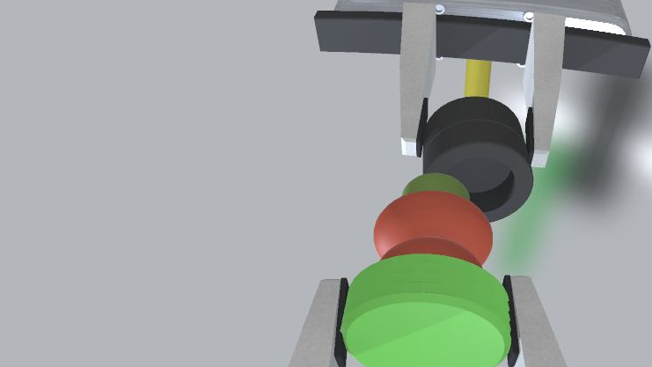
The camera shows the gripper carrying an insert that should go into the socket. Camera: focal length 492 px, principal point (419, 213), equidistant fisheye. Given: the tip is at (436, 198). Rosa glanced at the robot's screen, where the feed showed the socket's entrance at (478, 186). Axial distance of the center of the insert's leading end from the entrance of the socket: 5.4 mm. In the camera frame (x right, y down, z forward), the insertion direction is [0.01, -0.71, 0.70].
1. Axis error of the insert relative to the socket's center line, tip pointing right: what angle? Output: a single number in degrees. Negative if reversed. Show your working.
Tip at (436, 198)
30 mm back along its center line: (429, 283)
If it were straight, that would be at (437, 286)
The difference has a component of 7.7 px left
At about 4.27 px/mm, that's 7.7 / 4.27 = 1.8 mm
Its tail end leans asin(1.8 / 30) = 3° that way, so its tip points right
Answer: 3
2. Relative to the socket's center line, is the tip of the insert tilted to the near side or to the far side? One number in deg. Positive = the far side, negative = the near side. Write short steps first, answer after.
If it were straight, the insert would be seen about 43° from end-on
It's seen about 42° from end-on
Its tail end leans 43 - 42 = 1° to the near side, so its tip points to the far side
Answer: 1
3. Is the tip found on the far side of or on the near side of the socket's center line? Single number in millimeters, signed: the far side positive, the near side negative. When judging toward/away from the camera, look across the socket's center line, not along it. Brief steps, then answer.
Tip at (436, 198), socket at (478, 186)
Gap along the axis ≈ 5.4 mm
Pushed straight in, it lands at (435, 185)
Its miss has a component of 4.8 px to the near side
Scale that way ≈ 2.61 px/mm
Offset = 4.8 / 2.61 = 1.8 mm
Answer: -1.8
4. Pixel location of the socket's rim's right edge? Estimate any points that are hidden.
(515, 184)
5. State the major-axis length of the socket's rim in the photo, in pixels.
75
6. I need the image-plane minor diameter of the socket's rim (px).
55
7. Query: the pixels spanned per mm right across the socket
3.5
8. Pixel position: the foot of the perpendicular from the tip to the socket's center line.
(480, 199)
